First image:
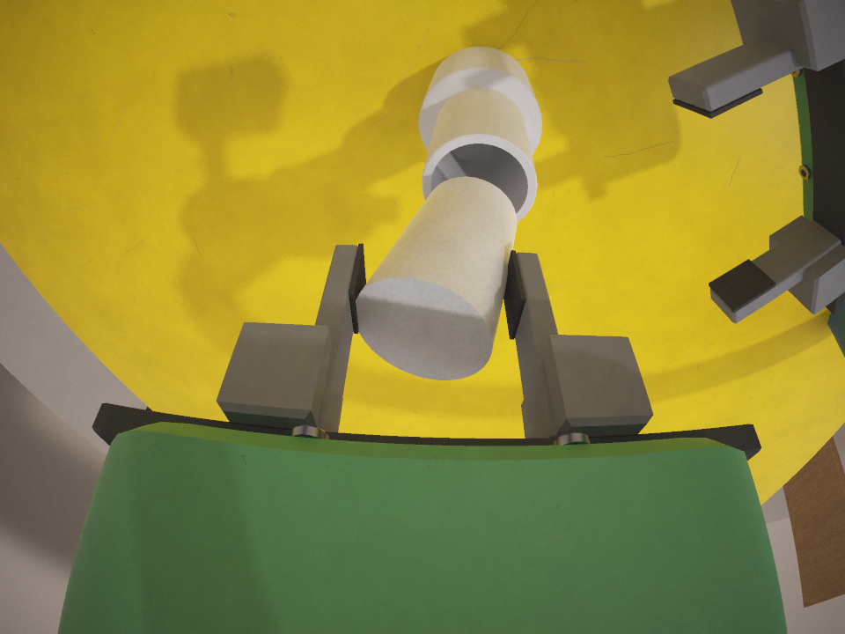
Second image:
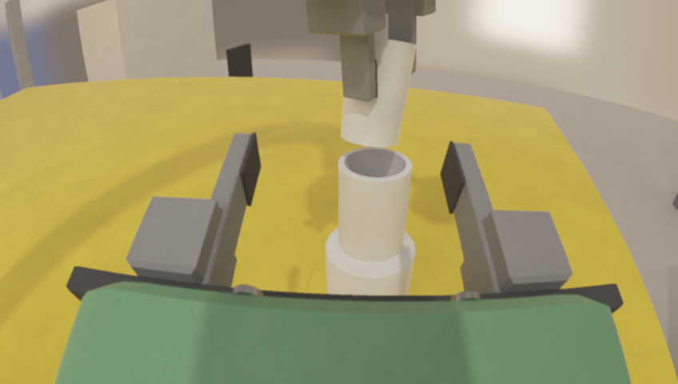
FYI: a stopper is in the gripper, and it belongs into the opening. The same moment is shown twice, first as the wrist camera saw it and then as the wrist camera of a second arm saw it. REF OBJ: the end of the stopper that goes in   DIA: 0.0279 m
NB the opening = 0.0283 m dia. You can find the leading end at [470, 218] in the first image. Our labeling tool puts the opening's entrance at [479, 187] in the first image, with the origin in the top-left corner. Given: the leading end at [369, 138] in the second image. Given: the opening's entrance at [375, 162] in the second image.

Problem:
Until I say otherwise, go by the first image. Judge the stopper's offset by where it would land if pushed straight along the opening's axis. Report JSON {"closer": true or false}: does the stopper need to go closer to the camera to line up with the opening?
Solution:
{"closer": true}
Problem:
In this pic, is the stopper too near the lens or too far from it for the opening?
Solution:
Too far
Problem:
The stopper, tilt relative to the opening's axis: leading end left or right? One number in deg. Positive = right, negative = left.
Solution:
11
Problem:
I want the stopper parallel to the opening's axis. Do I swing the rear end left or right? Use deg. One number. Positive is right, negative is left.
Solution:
11
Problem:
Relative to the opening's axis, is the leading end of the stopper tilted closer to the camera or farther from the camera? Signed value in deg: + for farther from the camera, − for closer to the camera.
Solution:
1
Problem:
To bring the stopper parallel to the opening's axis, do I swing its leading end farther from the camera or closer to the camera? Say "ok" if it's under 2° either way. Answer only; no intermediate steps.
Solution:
ok
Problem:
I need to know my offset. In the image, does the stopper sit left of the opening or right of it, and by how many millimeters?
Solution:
Left of it, 2 mm
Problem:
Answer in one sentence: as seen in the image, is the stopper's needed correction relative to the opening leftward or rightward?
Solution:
Its needed correction is rightward.
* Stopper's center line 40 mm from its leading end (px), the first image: [427, 318]
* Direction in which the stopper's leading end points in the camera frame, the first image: [0.31, -0.68, 0.66]
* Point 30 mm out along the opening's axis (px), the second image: [378, 98]
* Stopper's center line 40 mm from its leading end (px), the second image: [380, 50]
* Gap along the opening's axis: 1.0 cm
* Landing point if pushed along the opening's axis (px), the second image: [368, 158]
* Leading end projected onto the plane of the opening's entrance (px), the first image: [471, 200]
